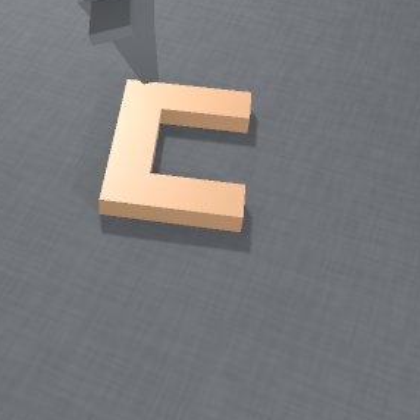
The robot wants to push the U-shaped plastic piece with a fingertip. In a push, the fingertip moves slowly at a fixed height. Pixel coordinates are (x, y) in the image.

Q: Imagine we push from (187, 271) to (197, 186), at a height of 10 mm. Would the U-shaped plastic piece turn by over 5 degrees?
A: Yes.
